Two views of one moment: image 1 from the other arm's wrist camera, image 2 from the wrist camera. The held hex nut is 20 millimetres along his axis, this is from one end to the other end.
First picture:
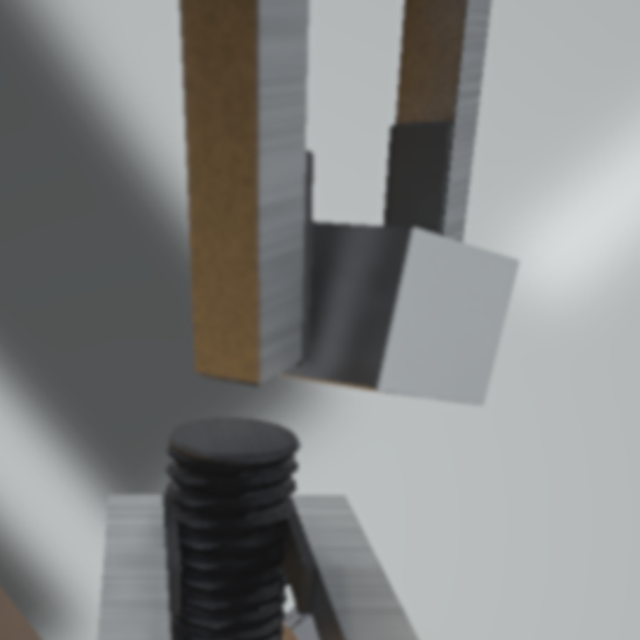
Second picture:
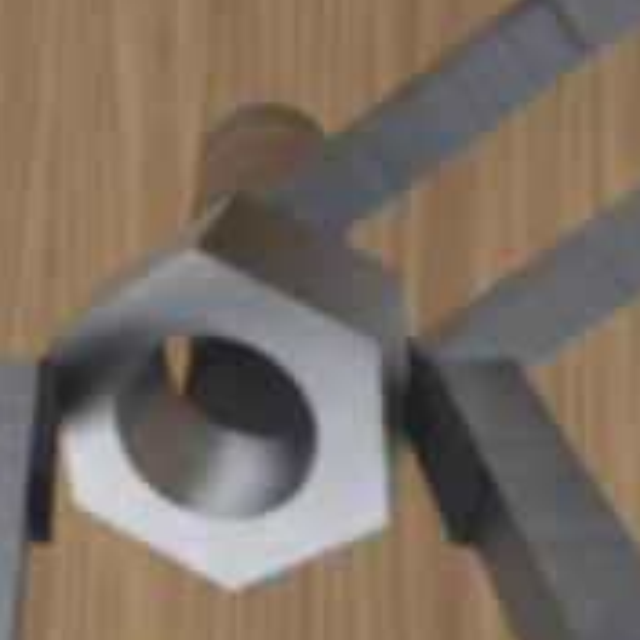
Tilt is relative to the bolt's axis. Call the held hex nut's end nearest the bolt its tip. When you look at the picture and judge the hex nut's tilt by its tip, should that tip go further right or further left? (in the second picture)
The tip should go further left.
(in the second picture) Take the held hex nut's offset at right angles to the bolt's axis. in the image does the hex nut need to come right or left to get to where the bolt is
right
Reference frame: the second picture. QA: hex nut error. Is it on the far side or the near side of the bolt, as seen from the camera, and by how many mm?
Near side, 17 mm
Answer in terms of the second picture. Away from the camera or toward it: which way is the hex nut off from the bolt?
toward
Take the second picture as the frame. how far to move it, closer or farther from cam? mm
farther, 17 mm
